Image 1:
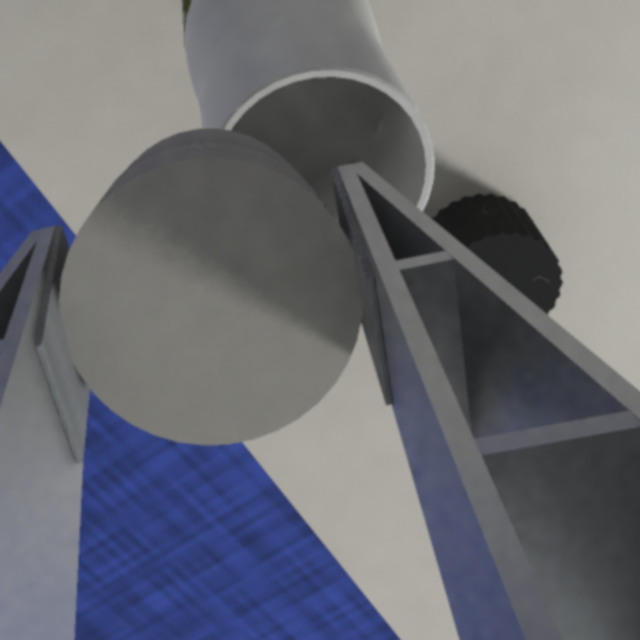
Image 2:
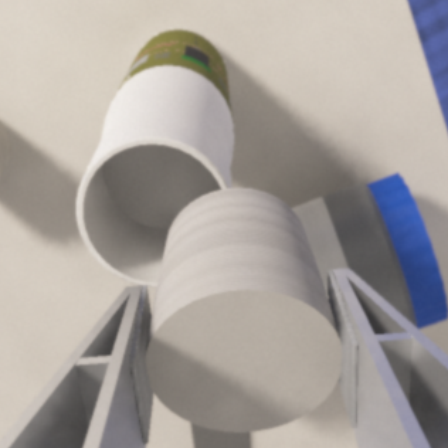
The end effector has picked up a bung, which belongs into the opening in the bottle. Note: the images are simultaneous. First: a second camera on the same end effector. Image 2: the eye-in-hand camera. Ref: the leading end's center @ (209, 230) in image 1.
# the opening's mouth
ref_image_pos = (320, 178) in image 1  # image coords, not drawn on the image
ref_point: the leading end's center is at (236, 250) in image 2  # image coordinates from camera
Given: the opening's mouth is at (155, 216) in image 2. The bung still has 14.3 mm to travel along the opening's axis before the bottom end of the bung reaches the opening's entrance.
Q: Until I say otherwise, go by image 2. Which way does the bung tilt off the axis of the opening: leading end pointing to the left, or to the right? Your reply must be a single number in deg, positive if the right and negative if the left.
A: -1
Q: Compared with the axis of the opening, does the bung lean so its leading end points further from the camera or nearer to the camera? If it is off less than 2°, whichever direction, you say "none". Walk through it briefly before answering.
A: If it were straight, the bung would be seen about 23° from end-on
It's seen about 35° from end-on
Its back end leans 35 - 23 = 12° further from the camera, so its leading end points nearer to the camera
Final answer: nearer
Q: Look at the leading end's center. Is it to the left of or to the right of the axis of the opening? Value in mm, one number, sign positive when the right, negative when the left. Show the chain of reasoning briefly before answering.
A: Leading end at (236, 250), opening at (155, 216)
Gap along the axis ≈ 14.3 mm
Pushed straight in, it lands at (234, 222)
Its miss has a component of 79.2 px to the right
Scale that way ≈ 4.93 px/mm
Offset = 79.2 / 4.93 = 16.1 mm
Final answer: 16.1
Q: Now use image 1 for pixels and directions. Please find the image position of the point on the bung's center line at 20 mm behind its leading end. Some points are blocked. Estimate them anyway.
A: (210, 275)
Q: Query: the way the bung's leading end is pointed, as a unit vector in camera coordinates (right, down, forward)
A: [0.02, -0.34, 0.94]
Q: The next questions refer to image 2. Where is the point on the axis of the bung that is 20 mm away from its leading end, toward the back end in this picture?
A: (241, 319)
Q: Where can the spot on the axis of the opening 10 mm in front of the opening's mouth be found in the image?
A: (152, 235)
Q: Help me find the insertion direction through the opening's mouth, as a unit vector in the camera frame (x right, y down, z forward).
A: [-0.02, -0.53, 0.85]
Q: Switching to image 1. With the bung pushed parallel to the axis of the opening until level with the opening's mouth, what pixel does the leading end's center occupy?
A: (205, 184)
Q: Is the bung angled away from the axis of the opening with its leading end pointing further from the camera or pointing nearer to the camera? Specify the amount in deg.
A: further, 12°
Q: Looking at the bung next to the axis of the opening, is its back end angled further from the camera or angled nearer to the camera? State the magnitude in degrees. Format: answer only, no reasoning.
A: nearer, 12°
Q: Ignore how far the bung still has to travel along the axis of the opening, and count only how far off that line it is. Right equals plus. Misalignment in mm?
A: -15.9 mm
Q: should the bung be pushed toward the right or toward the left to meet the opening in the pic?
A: toward the right
